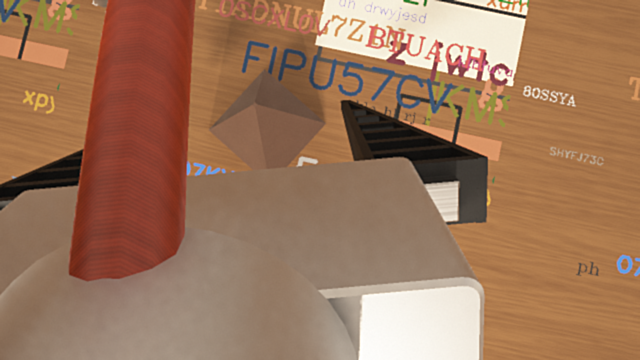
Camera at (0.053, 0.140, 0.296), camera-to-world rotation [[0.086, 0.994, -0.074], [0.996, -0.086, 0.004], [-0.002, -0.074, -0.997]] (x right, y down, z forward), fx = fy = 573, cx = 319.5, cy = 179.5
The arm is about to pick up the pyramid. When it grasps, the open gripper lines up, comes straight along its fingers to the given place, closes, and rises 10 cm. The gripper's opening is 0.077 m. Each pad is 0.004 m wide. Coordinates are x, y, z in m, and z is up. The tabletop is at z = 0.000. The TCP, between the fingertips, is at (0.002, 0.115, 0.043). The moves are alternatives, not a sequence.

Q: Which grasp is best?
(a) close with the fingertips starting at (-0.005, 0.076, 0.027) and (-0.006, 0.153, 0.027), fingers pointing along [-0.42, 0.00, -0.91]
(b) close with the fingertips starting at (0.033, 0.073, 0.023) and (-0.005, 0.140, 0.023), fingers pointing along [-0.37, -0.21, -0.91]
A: (b)

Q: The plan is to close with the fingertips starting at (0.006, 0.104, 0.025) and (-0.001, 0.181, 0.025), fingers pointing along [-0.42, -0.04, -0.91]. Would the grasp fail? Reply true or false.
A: true

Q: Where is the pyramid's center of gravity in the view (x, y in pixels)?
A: (264, 121)

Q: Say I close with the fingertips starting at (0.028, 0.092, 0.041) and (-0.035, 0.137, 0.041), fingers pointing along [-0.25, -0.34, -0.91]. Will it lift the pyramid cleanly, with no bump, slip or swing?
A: Yes

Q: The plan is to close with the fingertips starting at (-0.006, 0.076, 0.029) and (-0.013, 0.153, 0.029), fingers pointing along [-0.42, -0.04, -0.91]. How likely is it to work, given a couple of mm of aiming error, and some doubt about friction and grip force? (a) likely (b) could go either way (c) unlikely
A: c

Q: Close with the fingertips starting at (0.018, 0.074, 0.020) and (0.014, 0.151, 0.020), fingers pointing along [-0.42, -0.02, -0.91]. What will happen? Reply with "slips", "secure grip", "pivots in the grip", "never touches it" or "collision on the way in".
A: slips

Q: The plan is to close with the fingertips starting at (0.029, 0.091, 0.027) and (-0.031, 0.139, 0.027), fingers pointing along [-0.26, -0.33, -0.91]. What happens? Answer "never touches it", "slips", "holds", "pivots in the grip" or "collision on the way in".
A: holds
